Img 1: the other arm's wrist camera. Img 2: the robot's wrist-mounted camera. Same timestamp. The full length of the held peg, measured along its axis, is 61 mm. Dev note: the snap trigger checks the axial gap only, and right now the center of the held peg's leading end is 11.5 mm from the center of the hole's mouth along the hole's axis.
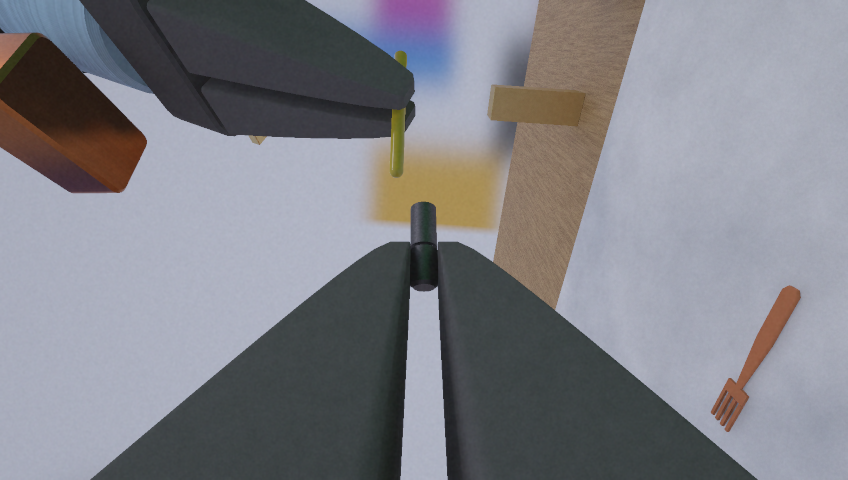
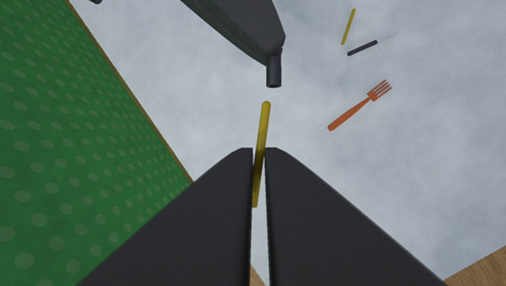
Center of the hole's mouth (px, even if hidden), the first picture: (423, 208)
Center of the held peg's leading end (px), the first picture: (396, 177)
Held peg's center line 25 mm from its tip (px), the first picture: (398, 123)
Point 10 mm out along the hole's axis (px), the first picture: (423, 187)
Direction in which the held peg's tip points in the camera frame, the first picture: [-0.01, 0.94, -0.35]
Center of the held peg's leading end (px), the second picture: (266, 100)
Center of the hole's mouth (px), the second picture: (273, 86)
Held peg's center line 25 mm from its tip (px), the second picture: (261, 144)
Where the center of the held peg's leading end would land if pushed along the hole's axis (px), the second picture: (266, 81)
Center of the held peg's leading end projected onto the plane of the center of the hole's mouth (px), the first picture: (395, 201)
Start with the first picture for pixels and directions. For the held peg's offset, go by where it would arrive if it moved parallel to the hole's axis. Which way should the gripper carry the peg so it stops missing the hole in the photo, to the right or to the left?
It should carry it to the right.
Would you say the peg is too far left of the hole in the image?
Yes
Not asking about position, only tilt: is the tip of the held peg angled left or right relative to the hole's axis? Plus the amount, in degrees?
1° left
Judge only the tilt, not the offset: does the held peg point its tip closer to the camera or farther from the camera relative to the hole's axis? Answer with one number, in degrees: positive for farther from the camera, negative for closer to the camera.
8
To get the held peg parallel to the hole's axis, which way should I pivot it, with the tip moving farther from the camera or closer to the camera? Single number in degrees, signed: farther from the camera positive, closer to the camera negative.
-8
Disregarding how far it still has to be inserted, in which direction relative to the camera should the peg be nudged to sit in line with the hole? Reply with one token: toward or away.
away
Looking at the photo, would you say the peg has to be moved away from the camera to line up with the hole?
Yes
